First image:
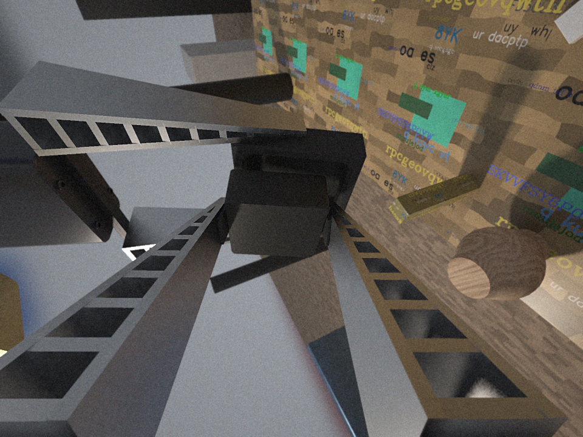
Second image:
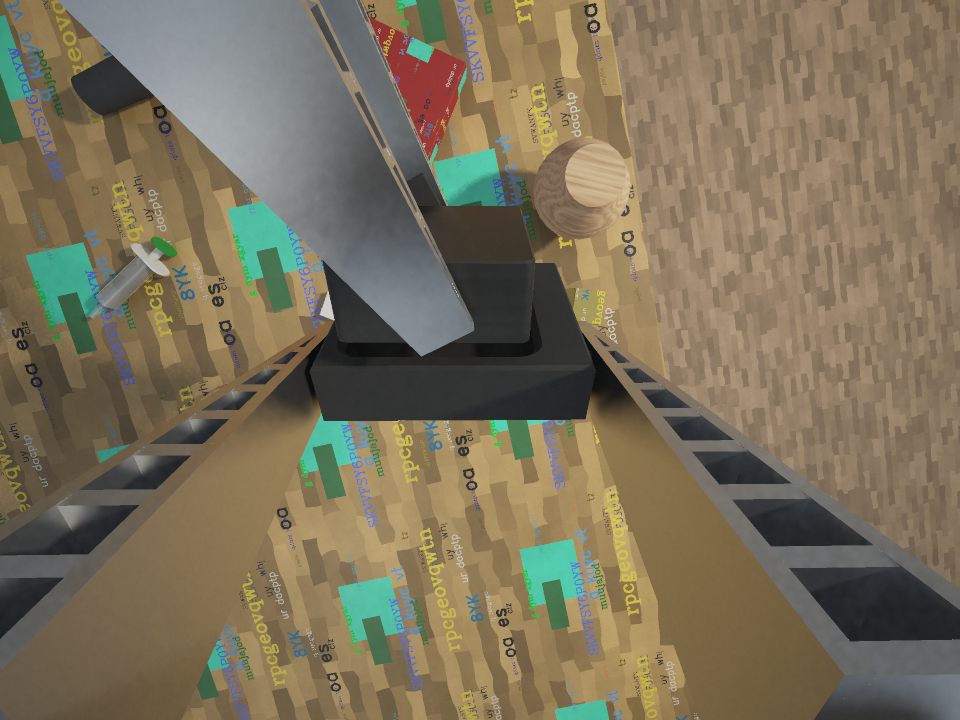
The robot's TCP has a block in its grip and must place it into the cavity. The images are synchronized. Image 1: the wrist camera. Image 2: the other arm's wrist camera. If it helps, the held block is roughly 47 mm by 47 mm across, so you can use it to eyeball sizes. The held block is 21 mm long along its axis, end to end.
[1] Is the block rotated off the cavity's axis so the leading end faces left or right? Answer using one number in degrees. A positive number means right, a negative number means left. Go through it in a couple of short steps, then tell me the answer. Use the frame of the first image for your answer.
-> Leading end at (276, 202)
20 mm back along its center line: (275, 232)
If it were straight, that would be at (273, 232)
The difference has a component of 2.0 px right
At about 1.96 px/mm, that's 2.0 / 1.96 = 1.0 mm
Its tail end leans asin(1.0 / 20) = 3° that way, so its leading end points left
So: -3

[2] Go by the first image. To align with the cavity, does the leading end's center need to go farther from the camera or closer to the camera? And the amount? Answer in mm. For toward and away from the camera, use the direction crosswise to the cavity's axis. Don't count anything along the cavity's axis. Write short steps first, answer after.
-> The first image: leading end at (276, 202), cavity at (293, 195)
The second image: leading end at (441, 301), cavity at (443, 304)
Let g be the gap along the axis, d the offset away from the first image's camera, and s the offset to the right in the first image
s ≈ -9.4 mm
In the first image it looks 4.2 mm out along the axis: 0.76 g + 0.66 d + 0.03 s = 4.2
In the second image it looks -0.8 mm across the axis (right is positive): 1.0 d + 0.06 s = -0.8
Solving: g = 6.1 mm, d = -0.2 mm
So: Farther, 0.2 mm

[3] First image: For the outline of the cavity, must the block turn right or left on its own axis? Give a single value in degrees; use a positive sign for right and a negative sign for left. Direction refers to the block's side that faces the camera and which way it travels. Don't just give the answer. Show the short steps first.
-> Across its leading end, its midline runs from (234, 199) to (317, 204)
Matched to the cavity, that would run from (234, 200) to (317, 204)
So it's rolled about 1° right
So: -1

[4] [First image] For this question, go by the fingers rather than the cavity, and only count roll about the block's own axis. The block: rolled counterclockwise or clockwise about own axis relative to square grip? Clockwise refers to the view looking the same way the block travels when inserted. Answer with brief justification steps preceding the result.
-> Across its leading end, its midline runs from (234, 199) to (317, 204)
Square in the fingers, that would run from (234, 201) to (317, 202)
So it's rolled about 4° clockwise
So: Clockwise

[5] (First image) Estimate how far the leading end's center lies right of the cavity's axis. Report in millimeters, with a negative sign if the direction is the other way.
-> -9.4

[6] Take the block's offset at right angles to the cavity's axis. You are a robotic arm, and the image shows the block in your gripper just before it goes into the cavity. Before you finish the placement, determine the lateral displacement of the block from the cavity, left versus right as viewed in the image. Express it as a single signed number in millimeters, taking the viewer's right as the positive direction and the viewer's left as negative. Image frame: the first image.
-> -9.4 mm
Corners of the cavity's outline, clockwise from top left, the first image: (245, 156), (350, 166), (329, 225), (250, 218)
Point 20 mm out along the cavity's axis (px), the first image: (292, 224)
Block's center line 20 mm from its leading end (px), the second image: (437, 232)
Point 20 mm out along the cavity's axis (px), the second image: (441, 242)
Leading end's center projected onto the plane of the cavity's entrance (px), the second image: (441, 320)
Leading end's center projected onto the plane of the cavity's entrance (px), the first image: (277, 194)

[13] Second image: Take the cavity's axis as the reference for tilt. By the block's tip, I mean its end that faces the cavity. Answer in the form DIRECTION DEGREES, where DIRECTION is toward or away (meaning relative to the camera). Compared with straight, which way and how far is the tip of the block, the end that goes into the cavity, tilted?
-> toward 3
